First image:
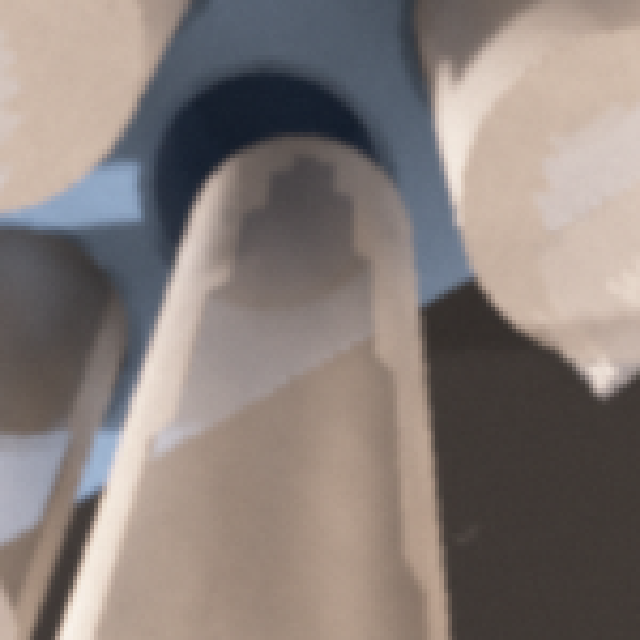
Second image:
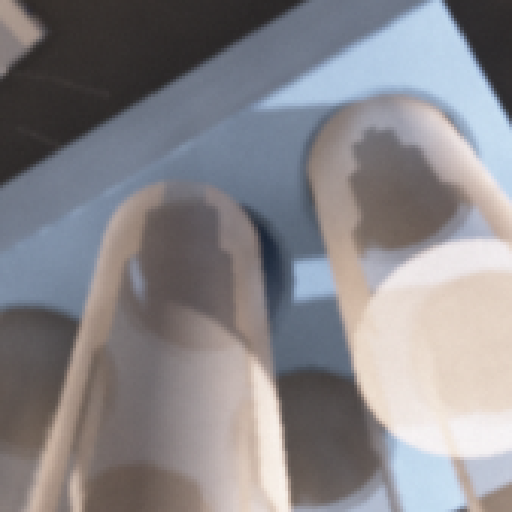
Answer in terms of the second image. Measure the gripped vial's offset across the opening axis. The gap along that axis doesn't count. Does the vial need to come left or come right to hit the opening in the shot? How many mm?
Right, 5 mm

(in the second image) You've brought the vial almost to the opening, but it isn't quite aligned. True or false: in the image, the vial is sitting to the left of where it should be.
True

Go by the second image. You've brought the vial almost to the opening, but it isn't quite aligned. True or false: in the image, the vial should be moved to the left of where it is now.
False

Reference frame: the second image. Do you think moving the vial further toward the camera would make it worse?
Yes

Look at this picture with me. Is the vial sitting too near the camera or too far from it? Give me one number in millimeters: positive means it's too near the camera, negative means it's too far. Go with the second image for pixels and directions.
+6 mm
